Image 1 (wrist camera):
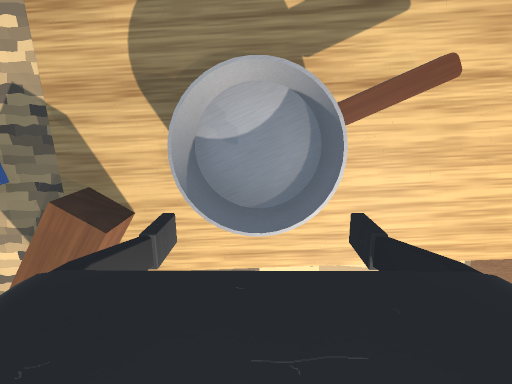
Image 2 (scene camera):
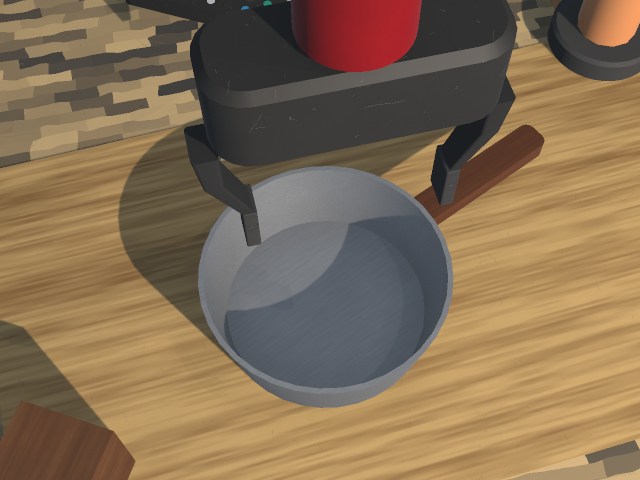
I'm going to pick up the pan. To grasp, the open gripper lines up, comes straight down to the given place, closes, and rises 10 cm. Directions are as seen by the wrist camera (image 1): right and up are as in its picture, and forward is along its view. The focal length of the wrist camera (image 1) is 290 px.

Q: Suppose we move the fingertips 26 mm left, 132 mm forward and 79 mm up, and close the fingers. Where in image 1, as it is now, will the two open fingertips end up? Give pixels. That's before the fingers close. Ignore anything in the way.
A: (186, 133) and (280, 132)

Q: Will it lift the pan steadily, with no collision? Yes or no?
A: No

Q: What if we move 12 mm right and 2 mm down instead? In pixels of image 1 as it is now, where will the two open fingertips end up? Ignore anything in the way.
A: (198, 231) and (372, 231)

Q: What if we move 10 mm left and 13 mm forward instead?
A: (164, 225) and (325, 225)

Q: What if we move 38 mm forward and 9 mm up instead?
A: (191, 208) and (331, 208)

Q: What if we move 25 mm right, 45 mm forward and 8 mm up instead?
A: (229, 208) and (364, 208)
